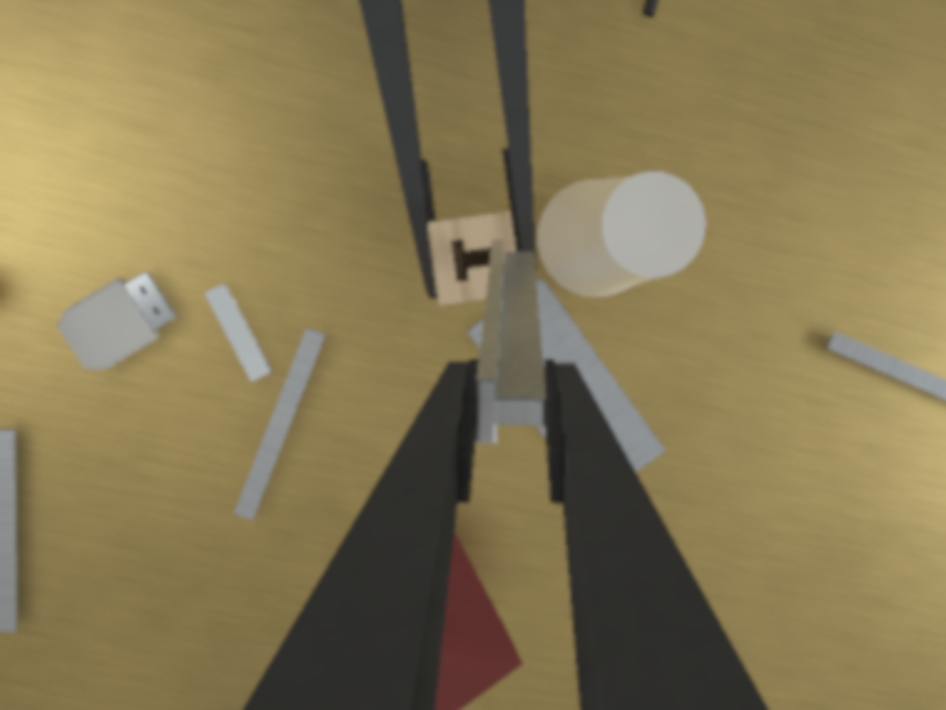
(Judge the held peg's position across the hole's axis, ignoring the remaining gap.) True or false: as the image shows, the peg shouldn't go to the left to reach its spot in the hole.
False
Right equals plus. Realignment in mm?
-7 mm
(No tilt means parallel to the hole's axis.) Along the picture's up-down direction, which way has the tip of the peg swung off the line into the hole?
Upward
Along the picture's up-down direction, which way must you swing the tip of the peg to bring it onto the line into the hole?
Downward
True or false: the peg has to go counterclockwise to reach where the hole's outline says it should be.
True.
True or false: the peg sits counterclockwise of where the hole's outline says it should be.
False.
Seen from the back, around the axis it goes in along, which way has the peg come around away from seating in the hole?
Clockwise
